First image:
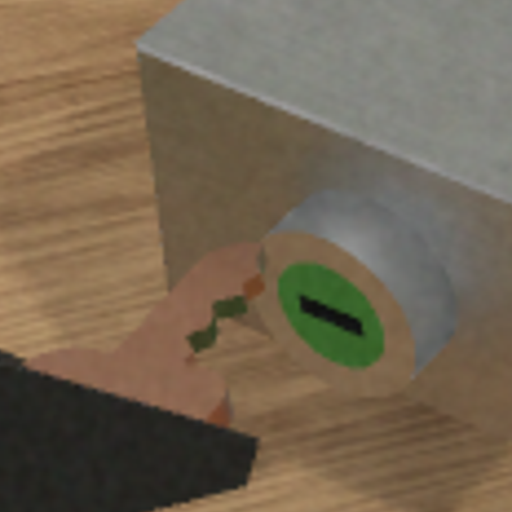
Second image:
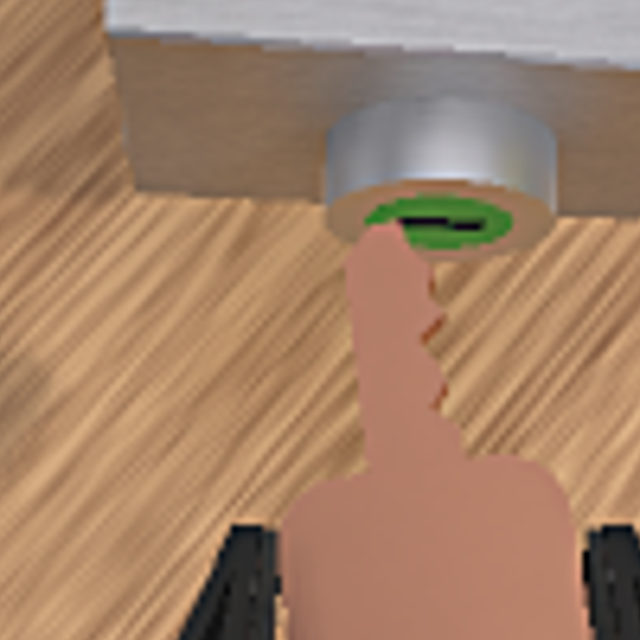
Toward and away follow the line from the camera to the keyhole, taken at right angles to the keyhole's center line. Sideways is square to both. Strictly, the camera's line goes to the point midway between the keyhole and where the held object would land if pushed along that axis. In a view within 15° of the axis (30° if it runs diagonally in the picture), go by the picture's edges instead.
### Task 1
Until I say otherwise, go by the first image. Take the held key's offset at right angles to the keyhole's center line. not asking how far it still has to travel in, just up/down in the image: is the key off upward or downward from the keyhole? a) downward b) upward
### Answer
b
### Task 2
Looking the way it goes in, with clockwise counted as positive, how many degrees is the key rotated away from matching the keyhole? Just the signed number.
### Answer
-11
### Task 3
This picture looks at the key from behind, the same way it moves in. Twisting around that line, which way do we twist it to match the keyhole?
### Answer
Clockwise.
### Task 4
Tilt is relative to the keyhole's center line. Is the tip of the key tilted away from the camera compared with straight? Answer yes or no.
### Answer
yes
